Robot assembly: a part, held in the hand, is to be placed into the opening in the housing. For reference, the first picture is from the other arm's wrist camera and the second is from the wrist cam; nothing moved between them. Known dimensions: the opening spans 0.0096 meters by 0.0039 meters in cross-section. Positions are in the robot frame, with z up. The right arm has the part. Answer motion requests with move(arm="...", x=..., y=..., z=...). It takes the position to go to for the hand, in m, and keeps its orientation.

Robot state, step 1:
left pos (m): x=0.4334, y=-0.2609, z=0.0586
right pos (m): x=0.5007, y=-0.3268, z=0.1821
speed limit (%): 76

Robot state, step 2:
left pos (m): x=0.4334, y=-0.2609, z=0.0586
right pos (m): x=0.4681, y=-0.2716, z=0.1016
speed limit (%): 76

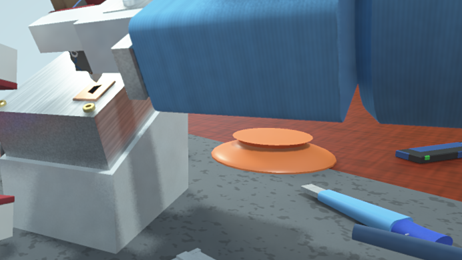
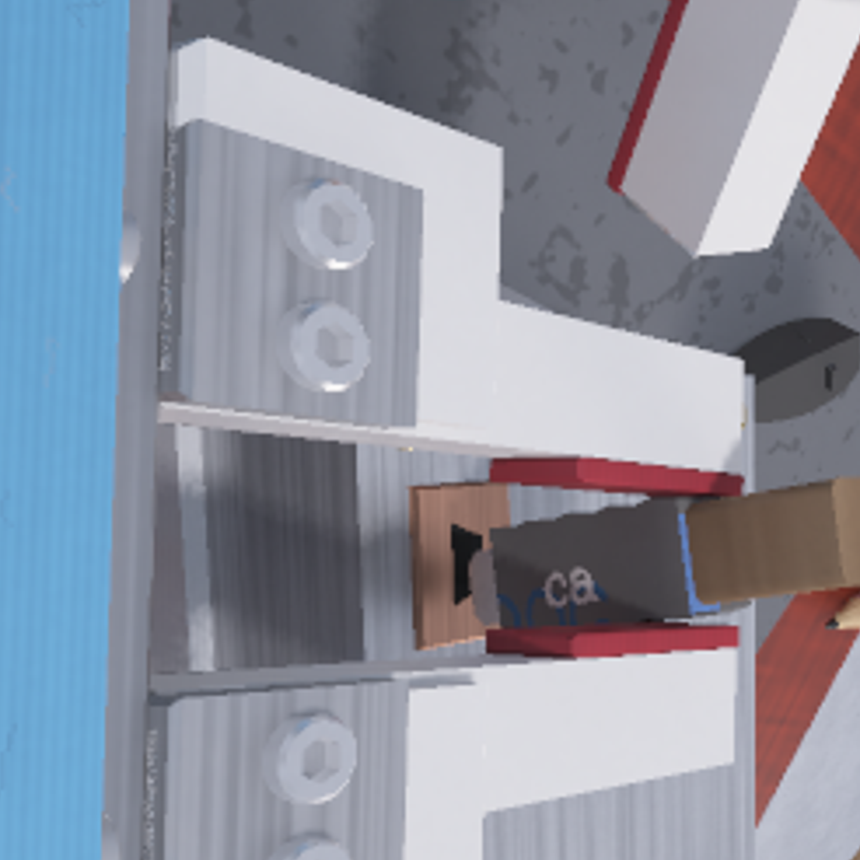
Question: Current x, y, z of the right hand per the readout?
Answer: x=0.4681, y=-0.2716, z=0.1016

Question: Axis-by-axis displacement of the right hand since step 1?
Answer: x=-0.0326, y=0.0552, z=-0.0805

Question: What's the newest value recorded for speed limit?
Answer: 76%
